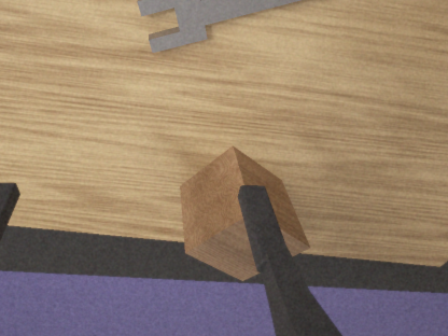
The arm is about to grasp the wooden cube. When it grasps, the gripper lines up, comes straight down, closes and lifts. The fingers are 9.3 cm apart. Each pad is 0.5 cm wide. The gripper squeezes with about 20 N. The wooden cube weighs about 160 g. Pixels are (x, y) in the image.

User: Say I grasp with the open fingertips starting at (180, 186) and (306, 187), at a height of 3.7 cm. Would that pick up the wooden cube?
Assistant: No.
